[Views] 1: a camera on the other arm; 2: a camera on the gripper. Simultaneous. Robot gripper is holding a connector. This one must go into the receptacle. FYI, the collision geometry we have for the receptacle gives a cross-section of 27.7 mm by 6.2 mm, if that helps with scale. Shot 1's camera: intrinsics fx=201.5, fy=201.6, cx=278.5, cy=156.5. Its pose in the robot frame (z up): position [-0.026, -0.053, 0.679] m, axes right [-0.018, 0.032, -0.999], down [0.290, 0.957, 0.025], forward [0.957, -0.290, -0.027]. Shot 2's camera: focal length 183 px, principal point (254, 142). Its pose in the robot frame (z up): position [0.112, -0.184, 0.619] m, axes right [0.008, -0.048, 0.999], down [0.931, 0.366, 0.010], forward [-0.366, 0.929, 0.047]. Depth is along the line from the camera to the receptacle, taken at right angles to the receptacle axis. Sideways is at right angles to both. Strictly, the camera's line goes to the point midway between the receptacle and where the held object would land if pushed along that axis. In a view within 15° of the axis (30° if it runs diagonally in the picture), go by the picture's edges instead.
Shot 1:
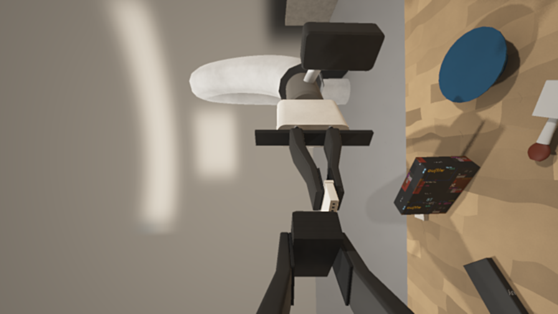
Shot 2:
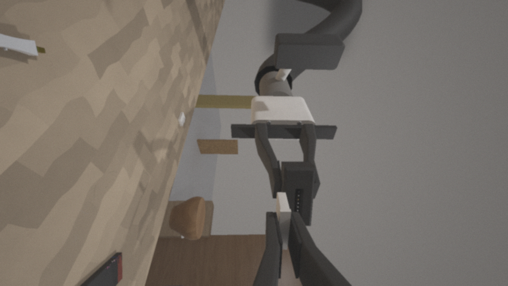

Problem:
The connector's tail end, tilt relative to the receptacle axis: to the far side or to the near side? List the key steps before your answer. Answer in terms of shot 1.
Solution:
Leading end at (331, 216)
10 mm back along its center line: (328, 204)
If it were straight, that would be at (328, 203)
The difference has a component of 1.5 px to the far side
At about 0.87 px/mm, that's 1.5 / 0.87 = 1.7 mm
Its tail end leans asin(1.7 / 10) = 10° that way, so its leading end points to the near side
Answer: far side

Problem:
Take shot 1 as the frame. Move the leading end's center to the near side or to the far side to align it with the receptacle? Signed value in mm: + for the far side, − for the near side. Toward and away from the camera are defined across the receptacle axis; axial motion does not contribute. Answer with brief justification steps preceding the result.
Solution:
Shot 1: leading end at (331, 216), receptacle at (308, 237)
Shot 2: leading end at (279, 209), receptacle at (298, 206)
Let g be the gap along the axis, d the offset away from shot 1's camera, and s the offset to the right in shot 1
s ≈ 16.4 mm
In shot 1 it looks 11.5 mm out along the axis: 0.89 g - 0.45 d + 0.03 s = 11.5
In shot 2 it looks -2.9 mm out along the axis: 0.53 g + 0.66 d - 0.53 s = -2.9
Solving: g = 12.0 mm, d = -0.8 mm
Answer: 0.8

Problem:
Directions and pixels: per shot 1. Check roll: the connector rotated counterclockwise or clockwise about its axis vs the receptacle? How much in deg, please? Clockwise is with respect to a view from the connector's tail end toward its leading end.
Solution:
0 degrees
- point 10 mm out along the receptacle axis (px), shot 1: (306, 222)
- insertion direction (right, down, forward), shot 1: [0.00, 0.66, -0.75]
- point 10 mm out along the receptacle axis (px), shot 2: (302, 213)
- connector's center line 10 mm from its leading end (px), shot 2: (281, 220)
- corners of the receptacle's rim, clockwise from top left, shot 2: (295, 188), (303, 188), (301, 222), (293, 222)
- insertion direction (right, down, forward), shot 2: [-0.01, -0.18, 0.98]
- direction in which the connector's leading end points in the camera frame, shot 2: [0.01, -0.35, 0.94]
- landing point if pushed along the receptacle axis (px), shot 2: (277, 200)
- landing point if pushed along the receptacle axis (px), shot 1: (335, 233)

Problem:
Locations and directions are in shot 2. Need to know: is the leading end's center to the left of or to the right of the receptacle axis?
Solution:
left

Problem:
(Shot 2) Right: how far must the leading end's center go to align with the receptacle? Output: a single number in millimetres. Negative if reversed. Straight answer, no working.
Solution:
13.0
